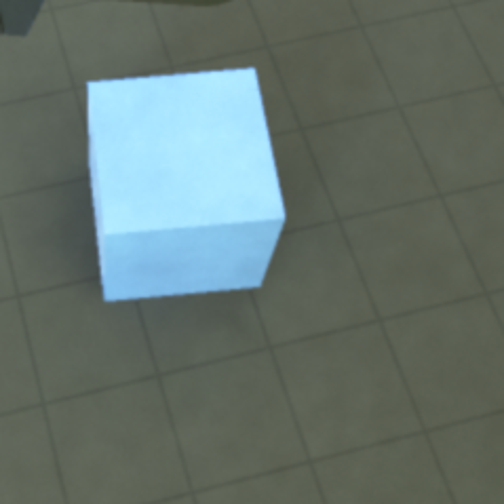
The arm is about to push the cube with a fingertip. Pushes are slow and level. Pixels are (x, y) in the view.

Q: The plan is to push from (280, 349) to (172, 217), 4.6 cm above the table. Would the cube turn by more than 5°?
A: Yes.
